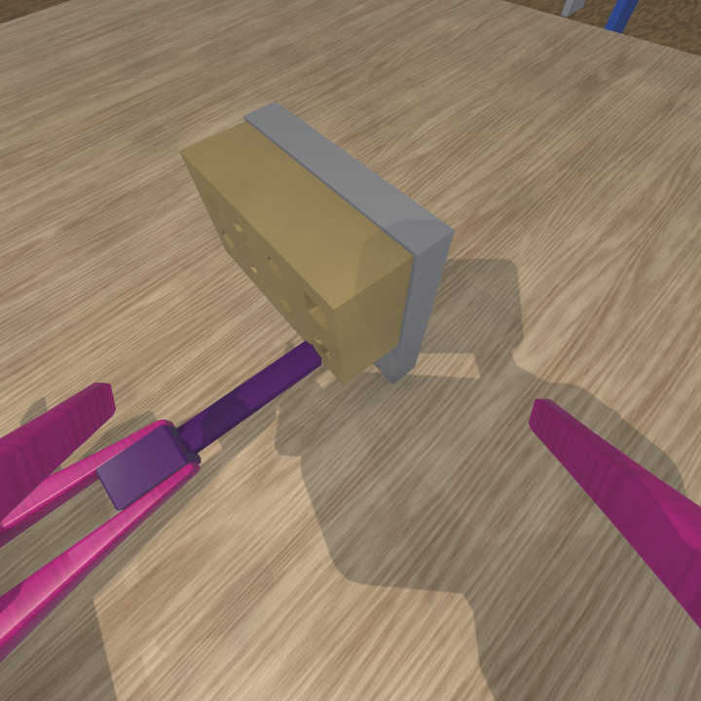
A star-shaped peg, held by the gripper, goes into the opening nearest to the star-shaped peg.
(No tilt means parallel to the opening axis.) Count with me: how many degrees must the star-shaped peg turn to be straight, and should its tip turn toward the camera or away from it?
2 degrees, away from the camera.
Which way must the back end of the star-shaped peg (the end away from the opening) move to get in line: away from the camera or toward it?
Toward it
